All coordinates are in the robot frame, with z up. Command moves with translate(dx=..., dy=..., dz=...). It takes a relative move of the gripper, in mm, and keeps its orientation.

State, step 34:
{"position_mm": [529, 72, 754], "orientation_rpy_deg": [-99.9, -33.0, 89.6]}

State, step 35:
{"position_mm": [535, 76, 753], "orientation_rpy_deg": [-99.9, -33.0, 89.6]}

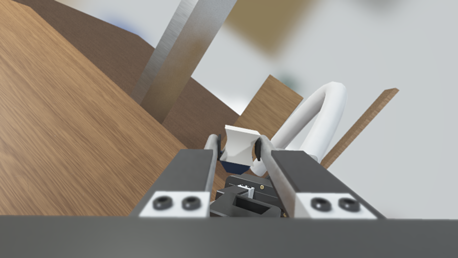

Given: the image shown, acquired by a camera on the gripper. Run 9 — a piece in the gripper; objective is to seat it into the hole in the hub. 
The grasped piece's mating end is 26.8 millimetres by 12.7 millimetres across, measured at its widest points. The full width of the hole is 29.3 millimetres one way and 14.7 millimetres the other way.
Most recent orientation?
[-99.9, -33.0, 89.6]
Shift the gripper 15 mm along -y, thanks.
translate(dx=0, dy=-15, dz=0)
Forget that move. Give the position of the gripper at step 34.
[529, 72, 754]
